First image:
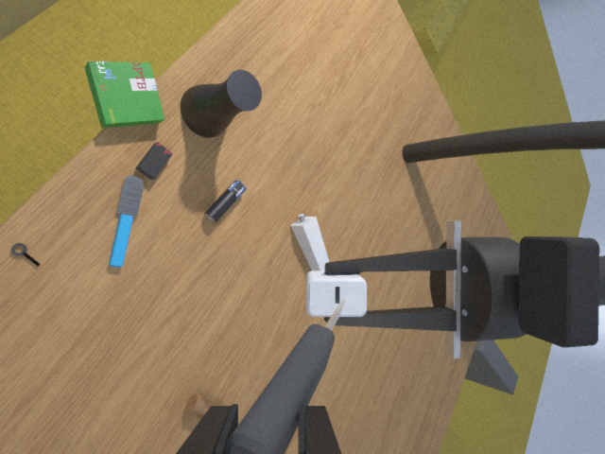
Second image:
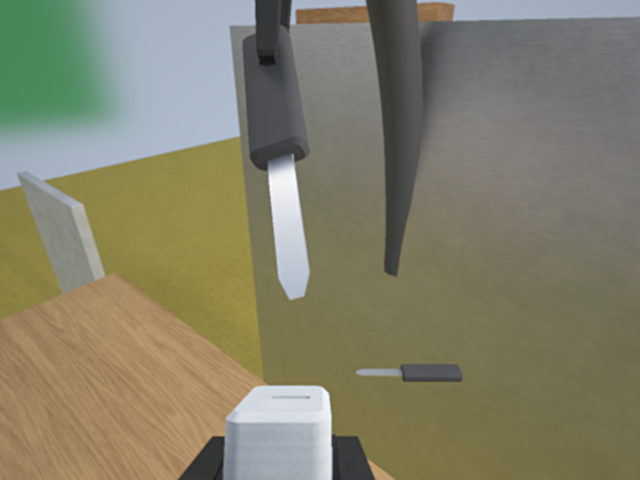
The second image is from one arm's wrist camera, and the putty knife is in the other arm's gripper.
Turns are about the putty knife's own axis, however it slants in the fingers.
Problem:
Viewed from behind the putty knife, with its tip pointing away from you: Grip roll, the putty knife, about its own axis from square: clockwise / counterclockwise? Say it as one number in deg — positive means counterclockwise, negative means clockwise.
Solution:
-15

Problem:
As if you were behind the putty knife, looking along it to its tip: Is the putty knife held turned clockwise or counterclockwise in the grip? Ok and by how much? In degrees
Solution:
15° clockwise

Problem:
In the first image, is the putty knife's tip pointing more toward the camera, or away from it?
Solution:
away

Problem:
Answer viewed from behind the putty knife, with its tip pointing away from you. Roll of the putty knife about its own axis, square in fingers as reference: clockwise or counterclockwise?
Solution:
clockwise
